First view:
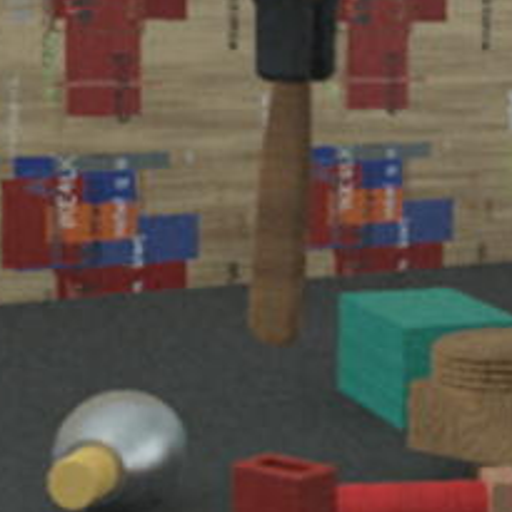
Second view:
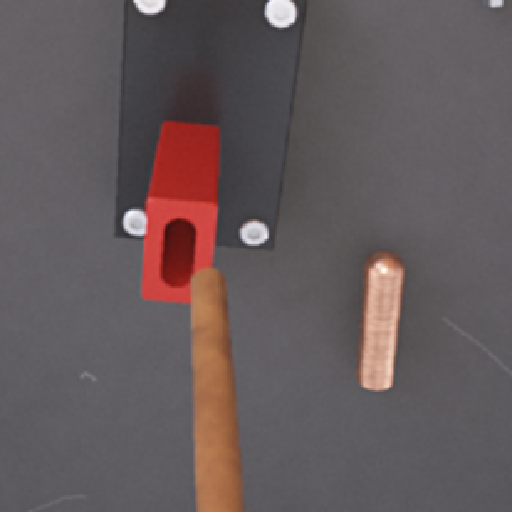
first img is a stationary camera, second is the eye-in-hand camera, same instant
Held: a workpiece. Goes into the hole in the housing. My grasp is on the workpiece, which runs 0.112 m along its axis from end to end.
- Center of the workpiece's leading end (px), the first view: (273, 343)
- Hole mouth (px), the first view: (285, 465)
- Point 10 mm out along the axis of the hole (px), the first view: (285, 425)
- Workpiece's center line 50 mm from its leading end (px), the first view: (287, 143)
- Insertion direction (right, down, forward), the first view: [-0.03, 0.99, 0.12]
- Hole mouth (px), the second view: (178, 253)
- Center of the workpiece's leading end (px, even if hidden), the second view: (208, 293)
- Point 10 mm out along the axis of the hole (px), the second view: (175, 280)
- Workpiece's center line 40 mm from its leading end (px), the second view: (218, 479)
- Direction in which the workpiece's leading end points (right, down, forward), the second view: [-0.08, -0.47, 0.88]
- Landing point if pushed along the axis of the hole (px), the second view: (212, 213)
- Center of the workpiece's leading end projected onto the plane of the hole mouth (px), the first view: (273, 454)
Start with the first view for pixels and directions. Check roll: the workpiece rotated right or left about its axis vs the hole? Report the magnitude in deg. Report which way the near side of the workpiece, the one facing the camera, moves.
Right, 7 degrees
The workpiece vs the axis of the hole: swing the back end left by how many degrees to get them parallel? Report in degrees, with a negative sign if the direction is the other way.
3
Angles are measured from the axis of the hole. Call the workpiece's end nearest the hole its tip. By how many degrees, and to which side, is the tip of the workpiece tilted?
3° to the left
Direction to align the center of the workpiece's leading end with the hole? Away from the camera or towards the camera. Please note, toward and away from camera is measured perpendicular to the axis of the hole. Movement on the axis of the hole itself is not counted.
Towards
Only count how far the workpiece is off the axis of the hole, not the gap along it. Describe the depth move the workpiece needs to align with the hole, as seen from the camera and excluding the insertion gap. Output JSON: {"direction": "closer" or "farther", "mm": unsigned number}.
{"direction": "closer", "mm": 10.7}
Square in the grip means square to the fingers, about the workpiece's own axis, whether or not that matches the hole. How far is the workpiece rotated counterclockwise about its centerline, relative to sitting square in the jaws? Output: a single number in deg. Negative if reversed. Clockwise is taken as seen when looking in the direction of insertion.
1
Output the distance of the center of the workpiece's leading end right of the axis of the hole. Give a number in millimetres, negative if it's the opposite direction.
-2.9
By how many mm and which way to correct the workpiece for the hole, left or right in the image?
2.9 mm right
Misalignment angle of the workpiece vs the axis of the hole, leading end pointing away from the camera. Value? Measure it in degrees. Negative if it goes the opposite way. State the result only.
-1
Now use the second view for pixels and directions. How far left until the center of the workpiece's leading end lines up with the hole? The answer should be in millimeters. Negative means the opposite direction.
5.9
